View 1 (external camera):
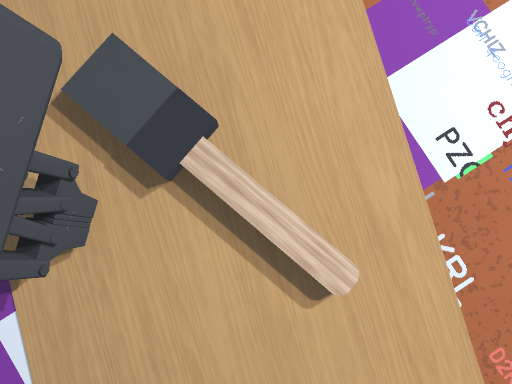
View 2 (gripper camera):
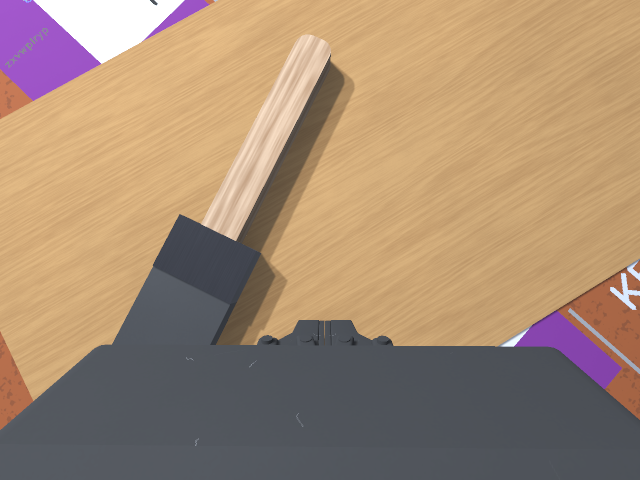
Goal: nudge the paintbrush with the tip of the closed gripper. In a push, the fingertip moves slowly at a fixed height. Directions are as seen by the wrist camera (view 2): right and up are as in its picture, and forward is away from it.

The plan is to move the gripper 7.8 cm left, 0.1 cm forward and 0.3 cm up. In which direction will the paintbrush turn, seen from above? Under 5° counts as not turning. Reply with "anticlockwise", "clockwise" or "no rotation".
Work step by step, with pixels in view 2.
The push goes from (324, 333) to (155, 326).
In view 2, it goes mostly left.
The center of mass is at (224, 230).
The push's line passes below the center of mass.
Pushing left, below the center of mass, turns it clockwise.
Answer: clockwise

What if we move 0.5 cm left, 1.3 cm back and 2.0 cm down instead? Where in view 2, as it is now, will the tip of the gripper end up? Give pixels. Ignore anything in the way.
(314, 390)
